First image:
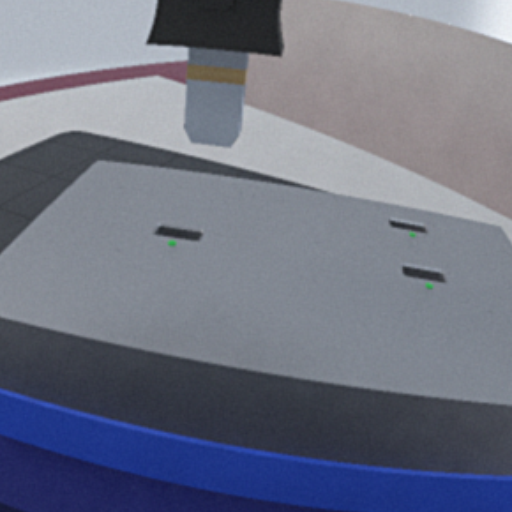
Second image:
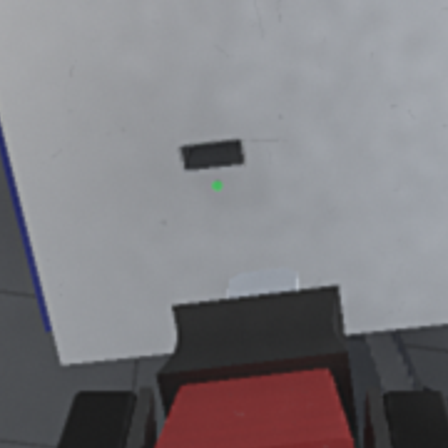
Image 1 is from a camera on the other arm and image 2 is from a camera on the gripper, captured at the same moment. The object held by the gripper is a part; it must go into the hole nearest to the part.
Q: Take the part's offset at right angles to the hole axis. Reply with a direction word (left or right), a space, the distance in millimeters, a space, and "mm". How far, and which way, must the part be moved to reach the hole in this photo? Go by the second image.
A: left 11.0 mm
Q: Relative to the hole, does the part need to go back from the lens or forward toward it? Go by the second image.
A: Forward toward the lens, 9.1 mm.
